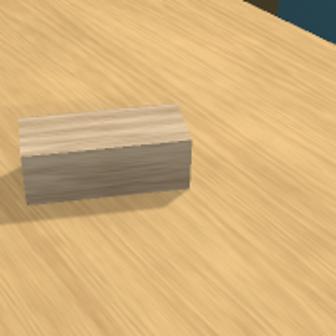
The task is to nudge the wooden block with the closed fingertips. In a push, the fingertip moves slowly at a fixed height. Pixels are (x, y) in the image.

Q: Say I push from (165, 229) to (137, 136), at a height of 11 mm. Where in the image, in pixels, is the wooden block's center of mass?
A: (103, 153)

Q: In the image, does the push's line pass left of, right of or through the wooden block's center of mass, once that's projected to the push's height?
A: Right of it

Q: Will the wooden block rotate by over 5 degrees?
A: Yes
